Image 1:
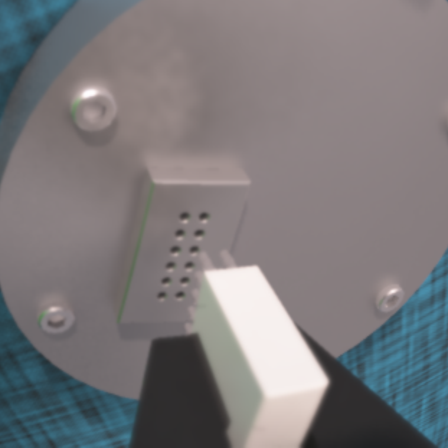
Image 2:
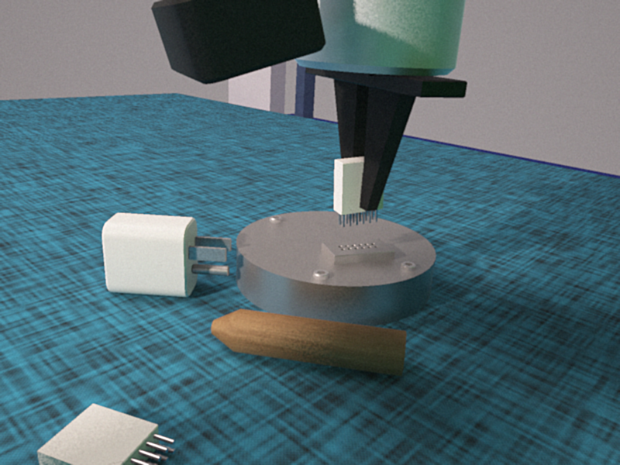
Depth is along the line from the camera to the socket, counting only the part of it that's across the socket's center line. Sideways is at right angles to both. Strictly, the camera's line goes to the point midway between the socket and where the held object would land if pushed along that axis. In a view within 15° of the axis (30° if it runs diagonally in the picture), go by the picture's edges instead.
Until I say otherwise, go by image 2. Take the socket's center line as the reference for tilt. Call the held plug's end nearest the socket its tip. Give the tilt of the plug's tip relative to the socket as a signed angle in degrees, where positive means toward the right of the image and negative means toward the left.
+3°
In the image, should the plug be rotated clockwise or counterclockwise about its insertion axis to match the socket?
clockwise
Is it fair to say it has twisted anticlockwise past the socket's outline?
Yes
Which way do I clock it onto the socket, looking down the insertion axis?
Clockwise
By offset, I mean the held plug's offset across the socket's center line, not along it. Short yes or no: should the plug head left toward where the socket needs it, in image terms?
No
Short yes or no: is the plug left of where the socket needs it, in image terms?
Yes
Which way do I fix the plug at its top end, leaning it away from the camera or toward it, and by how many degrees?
Away from the camera, 2°
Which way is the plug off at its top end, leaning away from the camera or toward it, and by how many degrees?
Toward the camera, 2°
